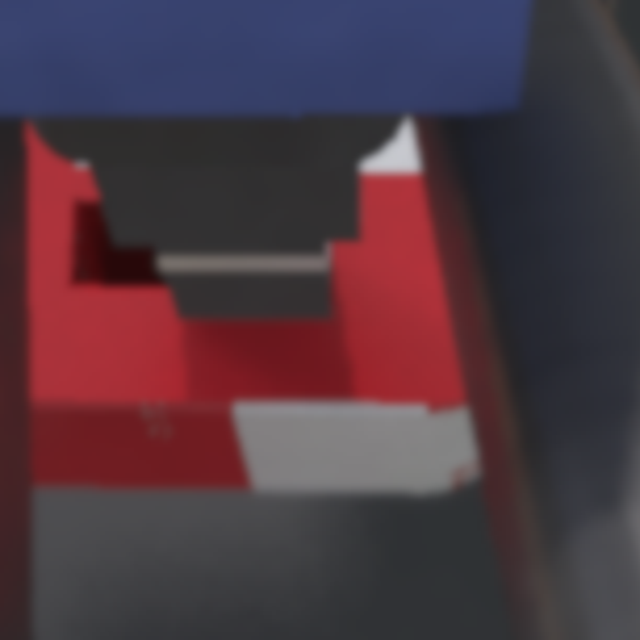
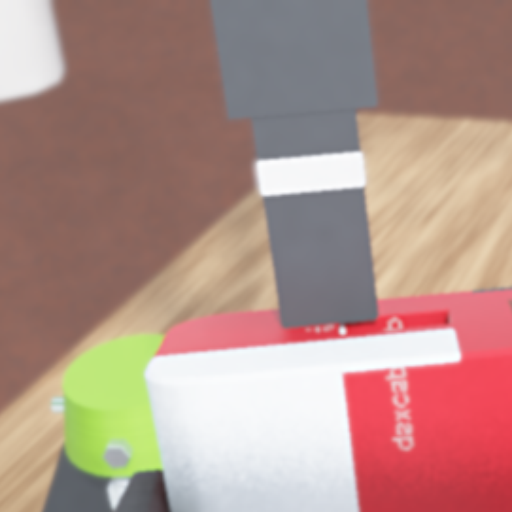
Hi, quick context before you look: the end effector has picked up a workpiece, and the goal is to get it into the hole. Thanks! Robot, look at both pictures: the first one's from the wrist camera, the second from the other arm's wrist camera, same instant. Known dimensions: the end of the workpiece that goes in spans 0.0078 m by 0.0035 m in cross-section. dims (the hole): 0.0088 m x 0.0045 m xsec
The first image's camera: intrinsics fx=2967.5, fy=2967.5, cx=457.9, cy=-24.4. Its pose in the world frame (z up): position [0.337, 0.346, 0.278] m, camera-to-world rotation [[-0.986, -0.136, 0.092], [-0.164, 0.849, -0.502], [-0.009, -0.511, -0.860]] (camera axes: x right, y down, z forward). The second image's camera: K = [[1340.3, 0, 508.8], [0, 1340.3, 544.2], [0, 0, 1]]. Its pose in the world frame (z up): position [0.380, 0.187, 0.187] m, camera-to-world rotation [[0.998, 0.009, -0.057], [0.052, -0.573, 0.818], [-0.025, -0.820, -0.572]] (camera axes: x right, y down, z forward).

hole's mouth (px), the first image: (159, 244)
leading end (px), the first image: (256, 287)
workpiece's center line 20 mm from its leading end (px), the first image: (234, 178)
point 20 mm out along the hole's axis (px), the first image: (124, 130)
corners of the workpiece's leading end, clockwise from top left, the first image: (179, 253), (333, 253), (333, 321), (178, 321)
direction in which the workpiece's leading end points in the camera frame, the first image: [-0.02, 0.34, 0.94]
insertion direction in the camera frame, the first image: [-0.02, 0.34, 0.94]
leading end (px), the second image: (331, 318)
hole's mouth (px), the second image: (393, 321)
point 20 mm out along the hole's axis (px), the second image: (364, 55)
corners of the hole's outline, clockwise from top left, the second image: (338, 319), (447, 309), (450, 323), (337, 334)
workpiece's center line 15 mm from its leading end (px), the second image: (306, 126)
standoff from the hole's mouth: 0.1 mm
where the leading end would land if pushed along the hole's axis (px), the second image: (331, 320)
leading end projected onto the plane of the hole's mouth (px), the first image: (256, 288)

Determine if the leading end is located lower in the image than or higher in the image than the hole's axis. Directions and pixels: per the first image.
lower

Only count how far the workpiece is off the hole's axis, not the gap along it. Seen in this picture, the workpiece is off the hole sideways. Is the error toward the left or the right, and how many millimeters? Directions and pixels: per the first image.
Toward the right, 5.0 mm

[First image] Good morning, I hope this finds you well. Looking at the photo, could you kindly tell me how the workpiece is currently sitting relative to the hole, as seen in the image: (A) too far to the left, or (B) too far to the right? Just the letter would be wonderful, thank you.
B
